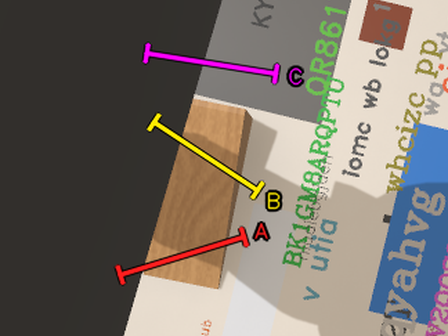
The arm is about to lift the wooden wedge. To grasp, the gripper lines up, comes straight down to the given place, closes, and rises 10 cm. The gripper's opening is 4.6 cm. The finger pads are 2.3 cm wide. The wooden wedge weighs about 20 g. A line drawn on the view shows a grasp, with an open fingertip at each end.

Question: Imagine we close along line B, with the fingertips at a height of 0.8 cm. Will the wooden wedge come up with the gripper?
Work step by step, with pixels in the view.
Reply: Open fingertips: (154, 122) and (257, 190)
Way in: clear.
The fingers overlap it by 2.4 cm from their tips.
Width at the pads: 3.9 cm
Once gripped, the pads press on it head-on.
Weight: about 20 g
Center of mass: (198, 172), 0.8 cm horizontally from the middle of where it's gripped
The pads can hold that.
Answer: Yes
